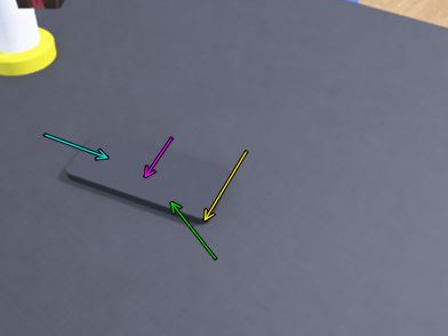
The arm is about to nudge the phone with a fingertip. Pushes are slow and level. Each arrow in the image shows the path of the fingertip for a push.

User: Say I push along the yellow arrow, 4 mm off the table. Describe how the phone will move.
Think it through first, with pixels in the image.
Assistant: The push goes from (246, 151) to (205, 219).
In the image, it goes mostly down.
The center of mass is at (147, 173).
The push's line passes right of the center of mass.
Pushing down, right of the center of mass, turns it clockwise.
Answer: It slides, and turns clockwise by about 35° (seen from above).
